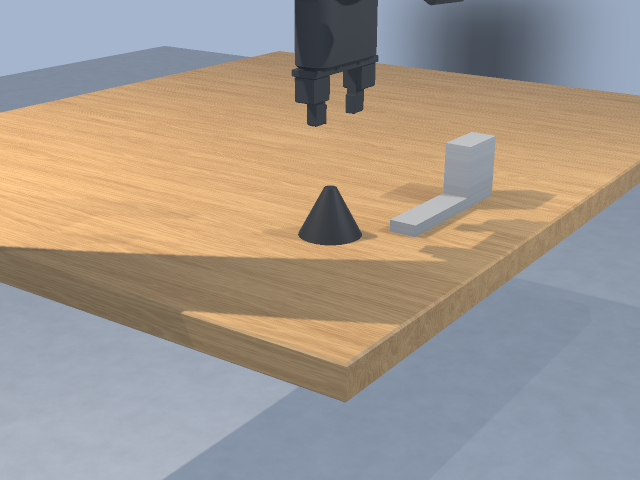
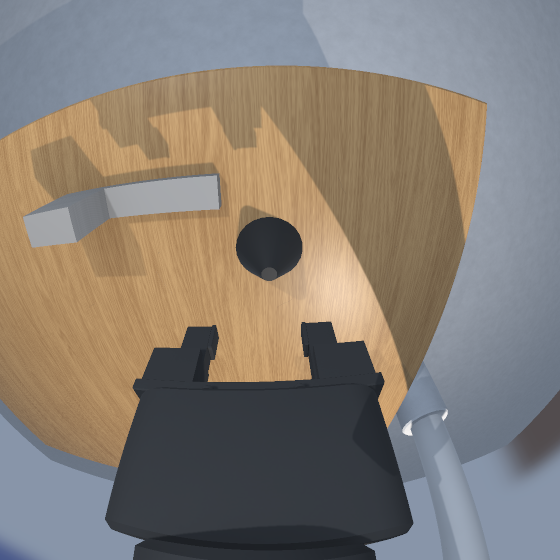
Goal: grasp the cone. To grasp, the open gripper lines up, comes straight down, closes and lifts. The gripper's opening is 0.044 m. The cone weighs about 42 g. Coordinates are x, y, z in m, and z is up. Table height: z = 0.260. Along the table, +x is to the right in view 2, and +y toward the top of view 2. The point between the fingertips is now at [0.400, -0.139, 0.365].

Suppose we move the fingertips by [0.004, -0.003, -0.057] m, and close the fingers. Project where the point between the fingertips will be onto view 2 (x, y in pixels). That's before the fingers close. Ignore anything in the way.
[267, 278]

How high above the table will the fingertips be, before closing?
0.048 m

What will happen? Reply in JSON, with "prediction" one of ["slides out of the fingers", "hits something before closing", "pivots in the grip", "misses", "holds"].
{"prediction": "misses"}
